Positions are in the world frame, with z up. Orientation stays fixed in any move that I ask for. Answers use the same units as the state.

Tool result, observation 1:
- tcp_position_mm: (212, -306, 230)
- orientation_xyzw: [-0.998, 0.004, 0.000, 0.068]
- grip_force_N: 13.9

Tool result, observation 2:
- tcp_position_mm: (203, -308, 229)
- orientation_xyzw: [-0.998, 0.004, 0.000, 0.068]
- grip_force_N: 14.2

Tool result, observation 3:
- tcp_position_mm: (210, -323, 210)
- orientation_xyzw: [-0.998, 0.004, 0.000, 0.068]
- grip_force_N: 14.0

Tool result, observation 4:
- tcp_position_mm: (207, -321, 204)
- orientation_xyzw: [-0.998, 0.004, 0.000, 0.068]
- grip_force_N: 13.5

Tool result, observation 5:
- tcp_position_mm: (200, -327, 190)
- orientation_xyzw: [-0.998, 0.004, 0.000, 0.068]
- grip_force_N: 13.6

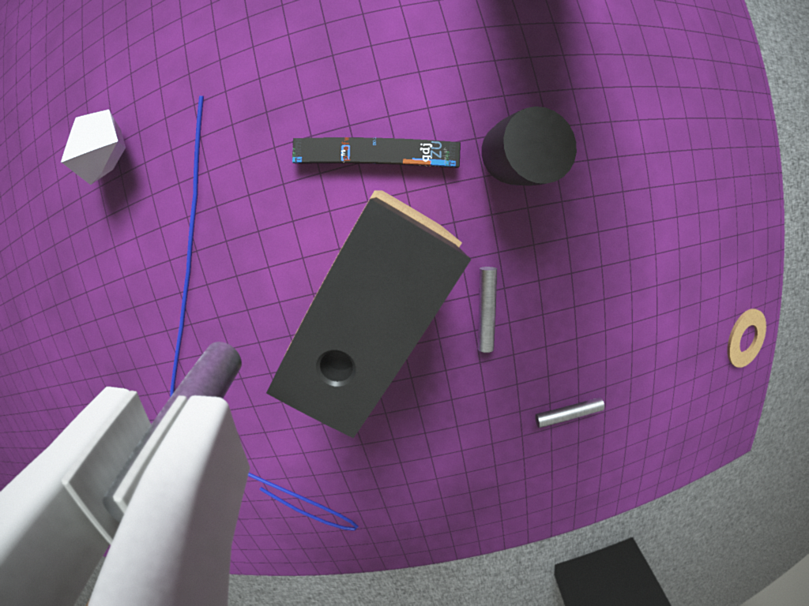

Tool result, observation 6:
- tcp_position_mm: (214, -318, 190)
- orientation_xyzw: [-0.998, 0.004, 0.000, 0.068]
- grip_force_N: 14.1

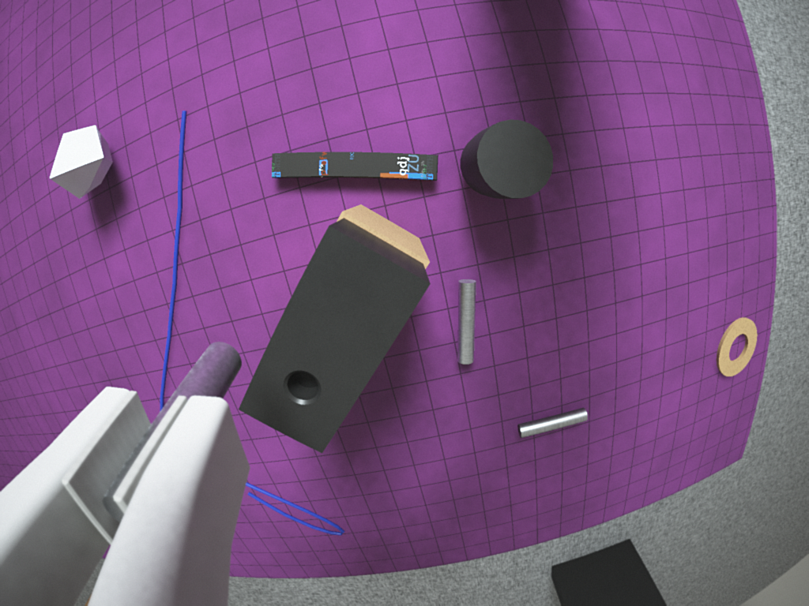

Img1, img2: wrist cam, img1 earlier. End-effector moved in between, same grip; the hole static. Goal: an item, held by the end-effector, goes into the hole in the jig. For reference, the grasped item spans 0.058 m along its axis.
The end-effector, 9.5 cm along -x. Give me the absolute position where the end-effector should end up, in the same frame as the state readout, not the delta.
(119, -318, 190)
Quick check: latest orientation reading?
[-0.998, 0.004, 0.000, 0.068]
